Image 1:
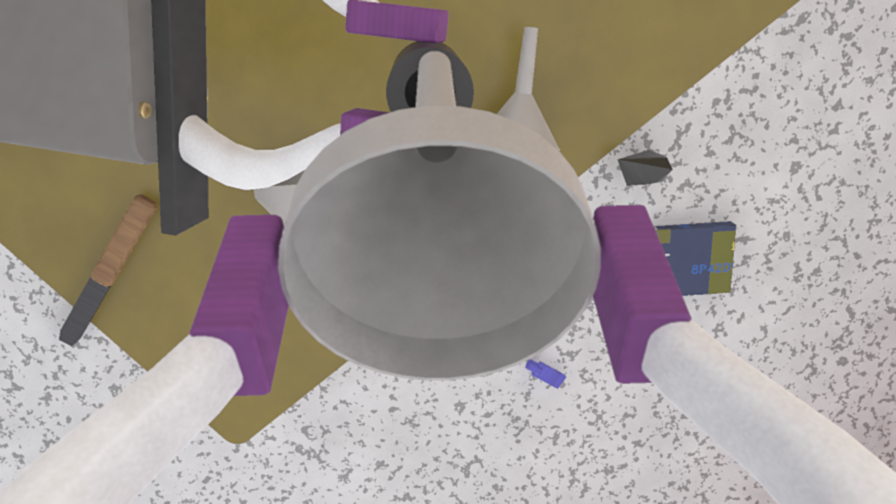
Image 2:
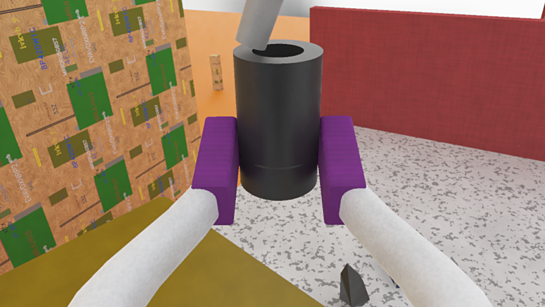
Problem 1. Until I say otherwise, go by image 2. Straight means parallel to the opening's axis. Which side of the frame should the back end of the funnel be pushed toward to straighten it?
Left
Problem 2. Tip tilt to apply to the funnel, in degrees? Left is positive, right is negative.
-20.2°
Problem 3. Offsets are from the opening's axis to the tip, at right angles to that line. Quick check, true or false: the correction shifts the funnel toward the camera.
True
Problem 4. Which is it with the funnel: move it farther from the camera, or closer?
Move it closer to the camera, 0.7 mm.
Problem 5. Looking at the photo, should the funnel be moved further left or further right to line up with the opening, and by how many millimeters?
Further right, 6.9 mm
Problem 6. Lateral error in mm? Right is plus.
-6.9 mm
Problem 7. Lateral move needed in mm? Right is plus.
6.9 mm
